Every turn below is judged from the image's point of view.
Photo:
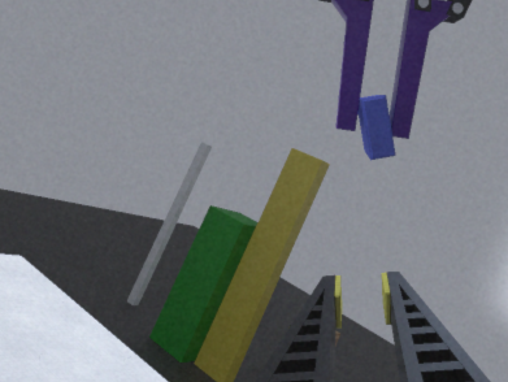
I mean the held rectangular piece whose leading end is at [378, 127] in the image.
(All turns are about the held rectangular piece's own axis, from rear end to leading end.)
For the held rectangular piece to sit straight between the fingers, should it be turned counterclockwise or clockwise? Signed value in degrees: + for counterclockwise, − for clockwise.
-18
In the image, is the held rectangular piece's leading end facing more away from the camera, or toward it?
toward
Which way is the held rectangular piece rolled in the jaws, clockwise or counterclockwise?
counterclockwise
